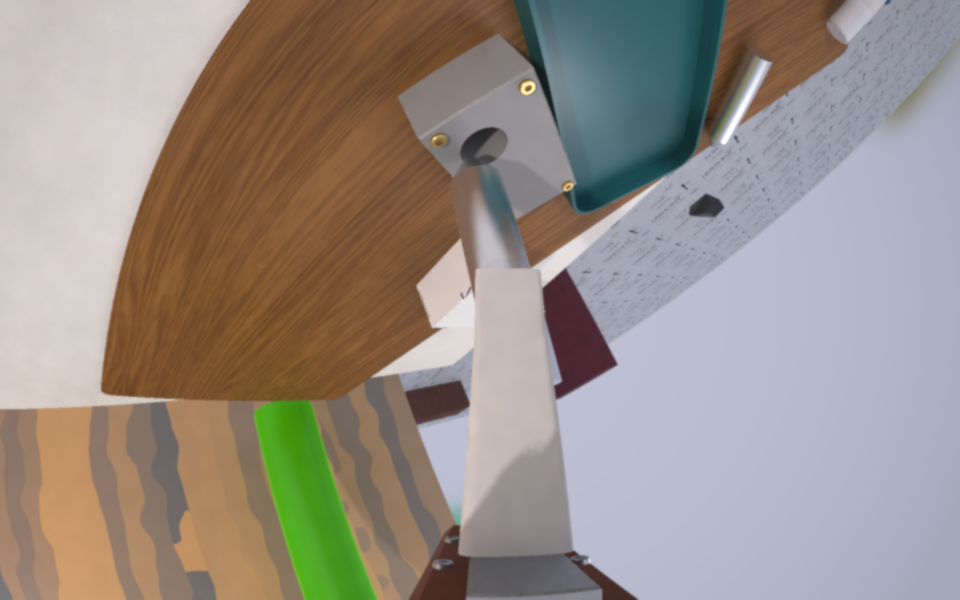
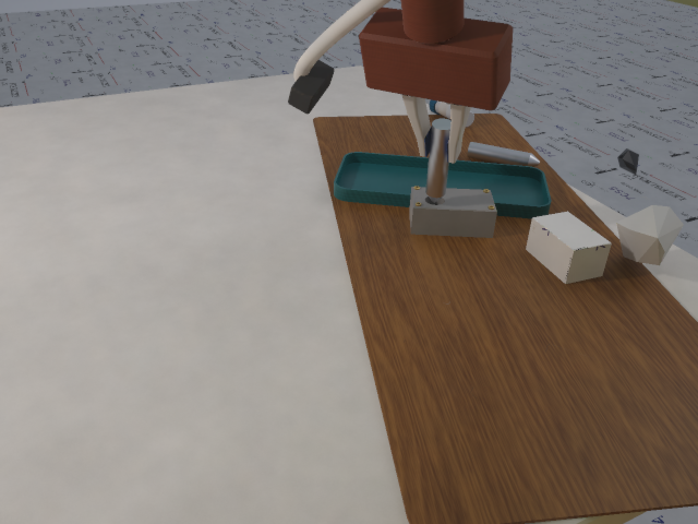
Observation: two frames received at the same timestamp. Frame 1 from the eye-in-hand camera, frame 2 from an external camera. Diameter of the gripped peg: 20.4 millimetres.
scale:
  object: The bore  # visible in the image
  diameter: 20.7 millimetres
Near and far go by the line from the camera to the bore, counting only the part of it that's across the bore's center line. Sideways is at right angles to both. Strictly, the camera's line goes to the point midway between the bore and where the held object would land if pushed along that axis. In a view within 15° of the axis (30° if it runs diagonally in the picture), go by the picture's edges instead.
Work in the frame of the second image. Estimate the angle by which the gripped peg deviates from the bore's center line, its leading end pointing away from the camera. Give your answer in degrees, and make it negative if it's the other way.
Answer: +11
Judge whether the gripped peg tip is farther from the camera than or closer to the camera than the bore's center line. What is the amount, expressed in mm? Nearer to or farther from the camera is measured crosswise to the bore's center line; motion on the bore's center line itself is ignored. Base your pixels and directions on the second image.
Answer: closer, 8 mm
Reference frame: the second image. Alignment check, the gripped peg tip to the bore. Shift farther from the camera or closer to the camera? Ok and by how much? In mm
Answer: farther, 8 mm
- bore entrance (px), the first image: (484, 147)
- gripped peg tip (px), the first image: (469, 160)
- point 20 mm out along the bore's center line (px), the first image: (505, 180)
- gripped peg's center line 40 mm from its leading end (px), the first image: (492, 245)
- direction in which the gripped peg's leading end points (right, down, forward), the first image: [-0.21, -0.91, 0.36]
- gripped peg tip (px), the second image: (434, 201)
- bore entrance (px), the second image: (434, 200)
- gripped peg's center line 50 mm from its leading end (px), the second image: (439, 160)
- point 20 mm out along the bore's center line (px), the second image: (436, 182)
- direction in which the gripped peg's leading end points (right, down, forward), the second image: [0.00, 0.73, 0.69]
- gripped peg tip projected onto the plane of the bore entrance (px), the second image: (434, 203)
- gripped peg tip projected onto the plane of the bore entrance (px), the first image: (467, 155)
